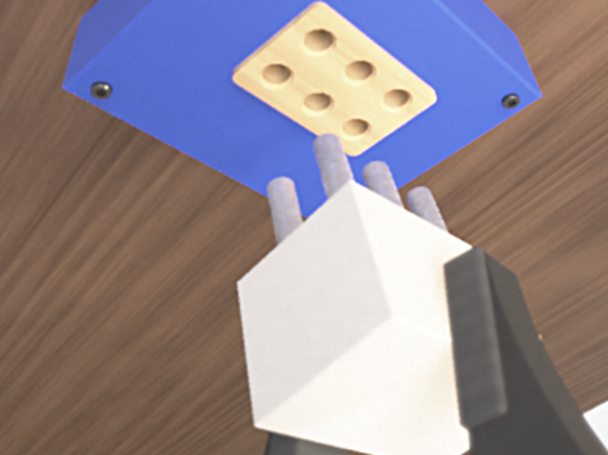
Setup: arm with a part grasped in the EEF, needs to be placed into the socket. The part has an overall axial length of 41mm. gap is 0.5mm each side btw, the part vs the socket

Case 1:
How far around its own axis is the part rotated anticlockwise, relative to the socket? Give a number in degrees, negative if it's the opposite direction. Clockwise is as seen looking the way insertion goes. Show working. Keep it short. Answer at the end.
Across its leading end, its midline runs from (323, 217) to (381, 165)
Matched to the socket, that would run from (322, 216) to (382, 165)
So it's rolled about 2° anticlockwise
=> 2
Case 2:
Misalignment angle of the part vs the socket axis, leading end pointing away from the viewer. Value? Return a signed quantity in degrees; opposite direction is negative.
5
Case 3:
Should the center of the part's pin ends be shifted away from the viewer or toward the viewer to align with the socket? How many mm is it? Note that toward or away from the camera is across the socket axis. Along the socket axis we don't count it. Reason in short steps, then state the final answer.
Leading end at (352, 191), socket at (338, 89)
Gap along the axis ≈ 27.1 mm
Pushed straight in, it lands at (337, 89)
Its miss has a component of 0.2 px toward the viewer
Scale that way ≈ 3.45 px/mm
Offset = 0.2 / 3.45 = 0.1 mm
=> Away, 0.1 mm
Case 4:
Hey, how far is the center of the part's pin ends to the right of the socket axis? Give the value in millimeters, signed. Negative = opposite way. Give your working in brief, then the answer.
Leading end at (352, 191), socket at (338, 89)
Gap along the axis ≈ 27.1 mm
Pushed straight in, it lands at (337, 89)
Its miss has a component of 0.7 px to the left
Scale that way ≈ 4.79 px/mm
Offset = 0.7 / 4.79 = 0.1 mm
=> -0.1
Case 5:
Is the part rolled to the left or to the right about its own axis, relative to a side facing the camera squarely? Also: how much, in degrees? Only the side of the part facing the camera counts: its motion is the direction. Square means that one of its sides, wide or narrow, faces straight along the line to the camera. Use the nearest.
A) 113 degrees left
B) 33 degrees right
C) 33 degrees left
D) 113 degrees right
C
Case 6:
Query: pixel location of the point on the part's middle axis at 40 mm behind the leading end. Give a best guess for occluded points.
(417, 398)
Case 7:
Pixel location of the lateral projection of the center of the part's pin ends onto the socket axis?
(352, 191)
